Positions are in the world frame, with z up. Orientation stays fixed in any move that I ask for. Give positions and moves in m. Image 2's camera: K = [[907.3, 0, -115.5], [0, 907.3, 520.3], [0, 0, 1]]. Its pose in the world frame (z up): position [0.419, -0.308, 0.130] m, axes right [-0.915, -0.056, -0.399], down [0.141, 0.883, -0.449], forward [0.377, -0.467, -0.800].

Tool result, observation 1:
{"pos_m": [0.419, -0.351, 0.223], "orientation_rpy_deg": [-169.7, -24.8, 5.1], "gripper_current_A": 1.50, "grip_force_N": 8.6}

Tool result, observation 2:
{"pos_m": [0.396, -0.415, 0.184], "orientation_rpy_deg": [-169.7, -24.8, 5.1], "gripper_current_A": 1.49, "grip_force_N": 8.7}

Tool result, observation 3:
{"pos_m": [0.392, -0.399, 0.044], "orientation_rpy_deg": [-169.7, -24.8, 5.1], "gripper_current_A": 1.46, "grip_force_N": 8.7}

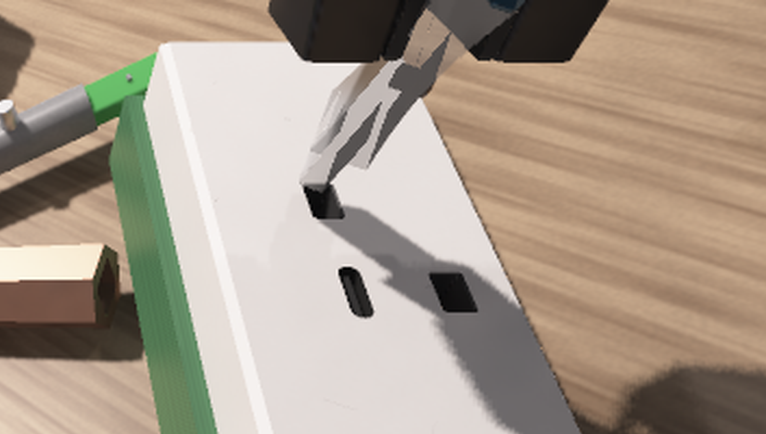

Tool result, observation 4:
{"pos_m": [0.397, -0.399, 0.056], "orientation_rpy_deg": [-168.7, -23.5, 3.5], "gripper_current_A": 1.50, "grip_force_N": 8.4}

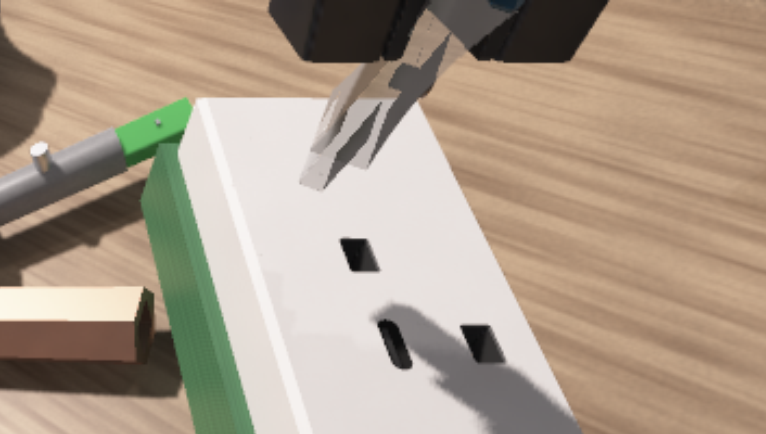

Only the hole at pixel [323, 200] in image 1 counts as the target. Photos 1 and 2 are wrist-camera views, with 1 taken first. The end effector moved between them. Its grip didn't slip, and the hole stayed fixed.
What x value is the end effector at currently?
0.397 m
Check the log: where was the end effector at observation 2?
[0.396, -0.415, 0.184]
